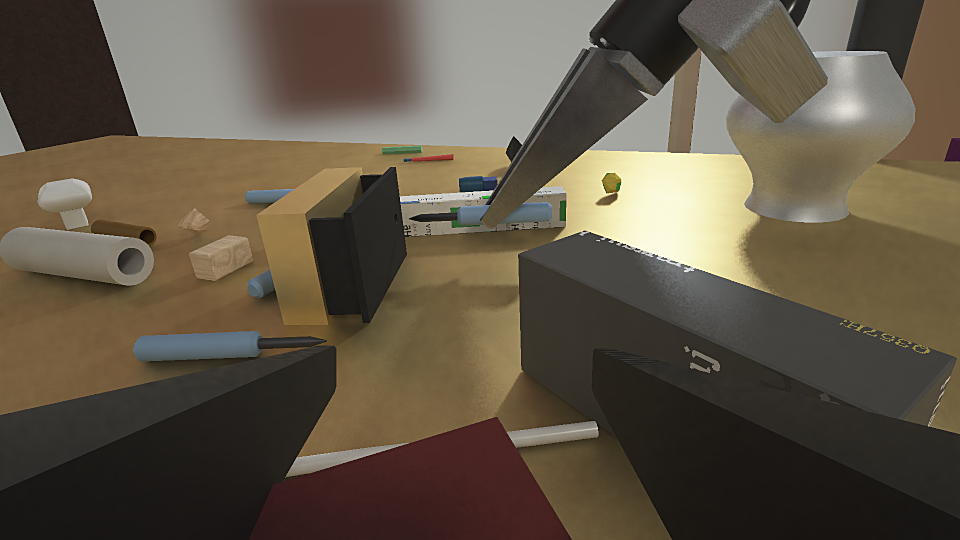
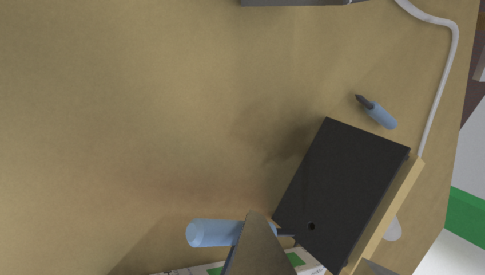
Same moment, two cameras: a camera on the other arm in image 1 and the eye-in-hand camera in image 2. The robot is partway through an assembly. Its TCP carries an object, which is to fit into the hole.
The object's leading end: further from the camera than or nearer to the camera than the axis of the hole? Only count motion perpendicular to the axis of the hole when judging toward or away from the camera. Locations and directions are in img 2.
Further
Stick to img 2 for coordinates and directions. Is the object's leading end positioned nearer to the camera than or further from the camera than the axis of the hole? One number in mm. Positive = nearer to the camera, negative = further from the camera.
-6.0
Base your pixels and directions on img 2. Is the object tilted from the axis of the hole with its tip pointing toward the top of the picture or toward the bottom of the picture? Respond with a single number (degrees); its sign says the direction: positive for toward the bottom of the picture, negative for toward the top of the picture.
-1.4
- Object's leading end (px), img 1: x=408, y=218
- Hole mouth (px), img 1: x=396, y=218
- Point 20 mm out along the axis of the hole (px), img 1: x=430, y=217
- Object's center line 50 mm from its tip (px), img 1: x=493, y=214
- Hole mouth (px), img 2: x=310, y=226
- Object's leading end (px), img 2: x=297, y=232
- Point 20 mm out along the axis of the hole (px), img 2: x=294, y=224
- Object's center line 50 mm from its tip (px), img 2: x=245, y=232
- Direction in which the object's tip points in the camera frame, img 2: [0.67, 0.26, 0.70]
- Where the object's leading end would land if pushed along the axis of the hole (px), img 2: x=302, y=232
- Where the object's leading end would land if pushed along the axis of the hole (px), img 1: x=399, y=219
